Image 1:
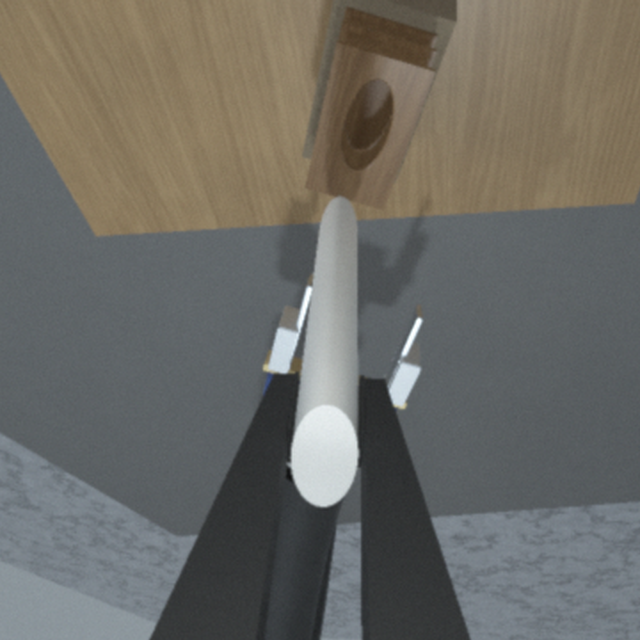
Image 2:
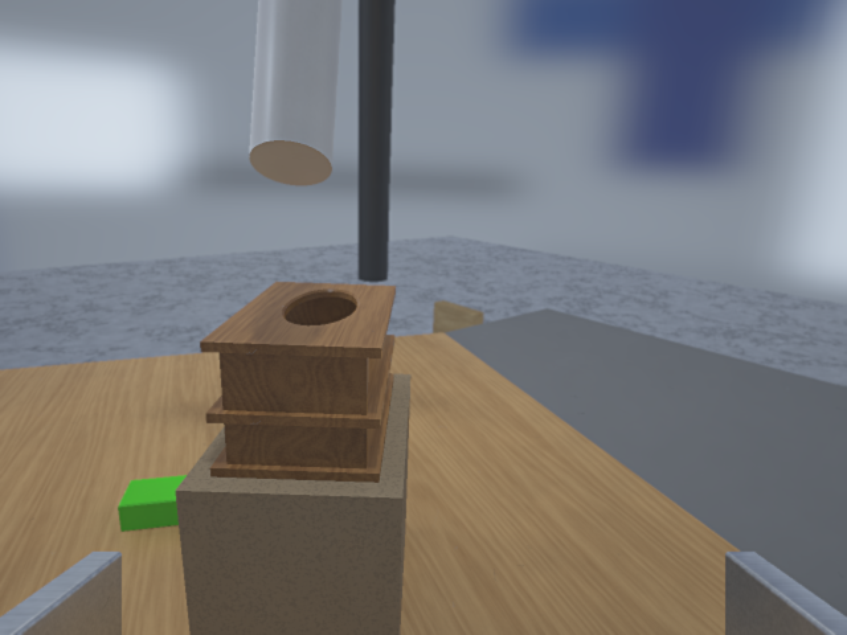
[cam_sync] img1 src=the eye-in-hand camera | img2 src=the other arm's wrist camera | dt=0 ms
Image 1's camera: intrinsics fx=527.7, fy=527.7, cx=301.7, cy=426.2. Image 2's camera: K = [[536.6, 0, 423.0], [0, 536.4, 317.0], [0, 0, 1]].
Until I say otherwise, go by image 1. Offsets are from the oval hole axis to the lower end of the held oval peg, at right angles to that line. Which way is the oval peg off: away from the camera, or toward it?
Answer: away
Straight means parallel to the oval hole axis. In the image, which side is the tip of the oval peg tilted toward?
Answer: Left
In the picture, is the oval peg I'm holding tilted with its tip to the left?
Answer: Yes
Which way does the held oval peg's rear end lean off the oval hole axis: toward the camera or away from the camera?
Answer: Toward
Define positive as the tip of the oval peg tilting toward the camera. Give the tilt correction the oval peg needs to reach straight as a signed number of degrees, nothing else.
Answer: 15
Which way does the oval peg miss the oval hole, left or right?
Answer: left
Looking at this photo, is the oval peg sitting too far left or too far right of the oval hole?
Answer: It's sitting too far left.
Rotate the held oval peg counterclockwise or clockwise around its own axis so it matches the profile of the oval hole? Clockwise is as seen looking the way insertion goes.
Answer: Clockwise
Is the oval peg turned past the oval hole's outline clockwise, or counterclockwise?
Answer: counterclockwise
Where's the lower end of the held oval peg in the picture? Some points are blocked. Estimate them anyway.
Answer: (337, 239)
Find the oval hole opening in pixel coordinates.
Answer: (366, 129)
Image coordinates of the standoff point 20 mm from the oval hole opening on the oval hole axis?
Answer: (362, 153)
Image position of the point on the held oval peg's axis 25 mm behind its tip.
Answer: (336, 263)
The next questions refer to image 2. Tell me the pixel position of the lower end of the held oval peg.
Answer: (291, 166)
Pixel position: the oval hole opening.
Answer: (322, 305)
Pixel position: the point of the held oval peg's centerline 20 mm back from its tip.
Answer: (297, 77)
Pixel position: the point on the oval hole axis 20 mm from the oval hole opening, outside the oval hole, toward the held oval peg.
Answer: (321, 238)
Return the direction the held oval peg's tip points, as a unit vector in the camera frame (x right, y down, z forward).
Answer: [-0.06, 1.00, 0.01]
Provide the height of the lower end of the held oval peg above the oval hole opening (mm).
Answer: 40 mm
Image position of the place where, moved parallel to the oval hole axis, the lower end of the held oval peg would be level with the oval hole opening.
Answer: (296, 336)
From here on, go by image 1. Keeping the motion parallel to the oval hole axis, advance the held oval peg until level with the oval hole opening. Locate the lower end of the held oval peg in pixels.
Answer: (347, 188)
